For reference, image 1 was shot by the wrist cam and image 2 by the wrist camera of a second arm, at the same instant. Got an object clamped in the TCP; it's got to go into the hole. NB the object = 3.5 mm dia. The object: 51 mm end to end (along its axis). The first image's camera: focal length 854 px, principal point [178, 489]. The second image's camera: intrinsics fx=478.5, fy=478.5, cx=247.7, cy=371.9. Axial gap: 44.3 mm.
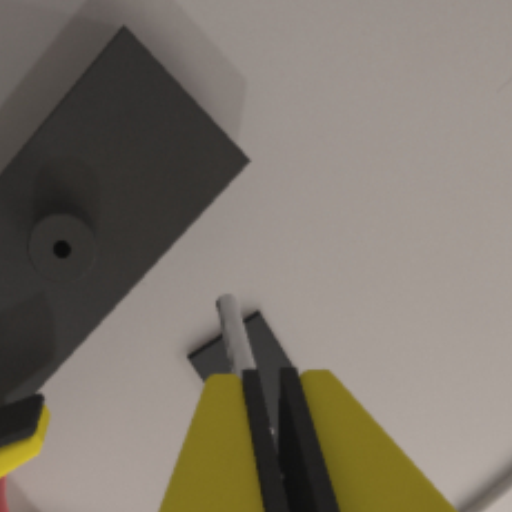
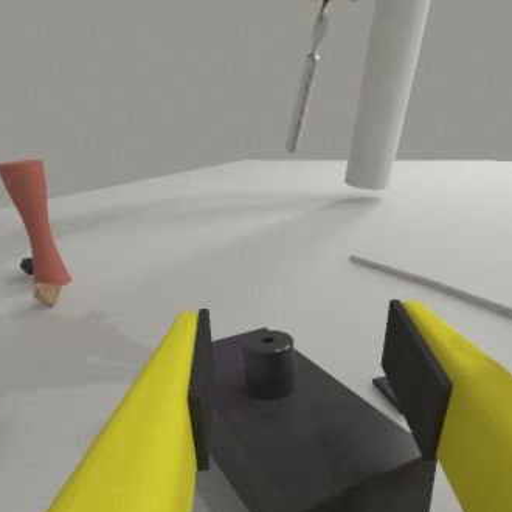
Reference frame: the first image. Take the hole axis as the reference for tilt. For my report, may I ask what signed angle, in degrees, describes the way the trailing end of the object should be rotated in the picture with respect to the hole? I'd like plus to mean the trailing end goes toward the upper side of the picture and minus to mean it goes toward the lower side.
+17°
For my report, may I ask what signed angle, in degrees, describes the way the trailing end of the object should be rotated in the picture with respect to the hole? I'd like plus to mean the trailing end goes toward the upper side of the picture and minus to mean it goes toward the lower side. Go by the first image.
+17°
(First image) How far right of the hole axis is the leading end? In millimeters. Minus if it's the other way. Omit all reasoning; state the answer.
28
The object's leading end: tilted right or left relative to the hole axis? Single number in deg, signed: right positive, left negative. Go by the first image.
-1
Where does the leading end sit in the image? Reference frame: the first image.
[226, 302]
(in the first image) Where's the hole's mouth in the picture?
[61, 249]
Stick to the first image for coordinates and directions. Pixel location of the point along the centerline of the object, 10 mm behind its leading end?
[235, 336]
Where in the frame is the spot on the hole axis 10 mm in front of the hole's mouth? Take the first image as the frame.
[59, 259]
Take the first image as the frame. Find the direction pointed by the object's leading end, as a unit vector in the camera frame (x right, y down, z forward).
[-0.10, -0.69, 0.72]
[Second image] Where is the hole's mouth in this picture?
[267, 340]
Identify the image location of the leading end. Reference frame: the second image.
[290, 152]
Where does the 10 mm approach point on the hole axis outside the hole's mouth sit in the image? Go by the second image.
[265, 306]
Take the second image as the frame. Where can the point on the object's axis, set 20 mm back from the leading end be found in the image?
[310, 68]
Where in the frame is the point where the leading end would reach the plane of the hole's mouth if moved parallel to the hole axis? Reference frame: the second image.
[294, 303]
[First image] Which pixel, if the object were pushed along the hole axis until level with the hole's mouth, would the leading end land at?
[197, 246]
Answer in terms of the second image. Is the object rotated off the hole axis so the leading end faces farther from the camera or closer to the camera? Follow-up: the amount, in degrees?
4 degrees farther
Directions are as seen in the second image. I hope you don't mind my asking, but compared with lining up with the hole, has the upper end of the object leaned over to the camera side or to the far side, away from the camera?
Camera side
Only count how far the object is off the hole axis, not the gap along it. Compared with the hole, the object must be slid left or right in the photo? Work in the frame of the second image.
Left
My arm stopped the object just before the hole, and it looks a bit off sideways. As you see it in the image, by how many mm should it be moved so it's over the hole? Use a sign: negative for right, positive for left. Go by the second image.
+8 mm
